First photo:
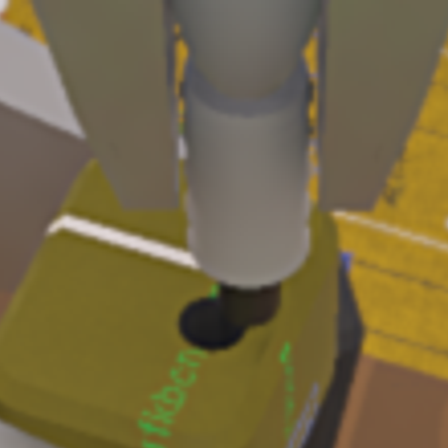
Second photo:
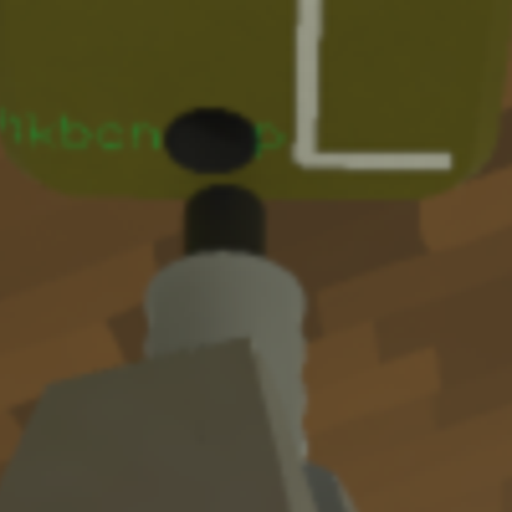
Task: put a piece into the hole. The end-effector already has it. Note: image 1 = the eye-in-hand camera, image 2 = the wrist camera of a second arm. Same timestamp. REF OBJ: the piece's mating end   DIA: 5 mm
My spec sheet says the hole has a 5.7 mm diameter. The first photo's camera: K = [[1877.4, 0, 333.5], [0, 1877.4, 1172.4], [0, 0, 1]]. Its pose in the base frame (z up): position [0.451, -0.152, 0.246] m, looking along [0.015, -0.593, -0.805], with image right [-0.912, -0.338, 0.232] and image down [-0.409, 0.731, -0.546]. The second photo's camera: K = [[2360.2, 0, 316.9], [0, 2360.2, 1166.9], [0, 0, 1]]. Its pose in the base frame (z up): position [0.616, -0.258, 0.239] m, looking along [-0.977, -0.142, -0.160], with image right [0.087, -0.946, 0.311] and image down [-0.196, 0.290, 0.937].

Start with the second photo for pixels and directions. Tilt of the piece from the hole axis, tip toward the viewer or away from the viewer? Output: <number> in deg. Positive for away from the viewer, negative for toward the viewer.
0

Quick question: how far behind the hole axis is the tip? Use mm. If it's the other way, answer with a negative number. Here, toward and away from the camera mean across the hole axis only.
+2.9

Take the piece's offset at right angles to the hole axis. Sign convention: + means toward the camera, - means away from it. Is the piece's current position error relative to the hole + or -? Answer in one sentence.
The error is -.
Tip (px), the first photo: (249, 304)
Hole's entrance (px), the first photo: (212, 323)
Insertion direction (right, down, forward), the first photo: [-0.03, 0.33, 0.94]
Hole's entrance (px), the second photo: (211, 141)
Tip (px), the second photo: (224, 210)
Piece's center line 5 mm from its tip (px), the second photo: (224, 281)
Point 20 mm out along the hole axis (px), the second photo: (211, 436)
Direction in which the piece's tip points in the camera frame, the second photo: [-0.01, -0.96, 0.29]
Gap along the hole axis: 2.5 mm
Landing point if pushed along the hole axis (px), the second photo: (224, 176)
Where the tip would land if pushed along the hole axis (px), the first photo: (249, 327)
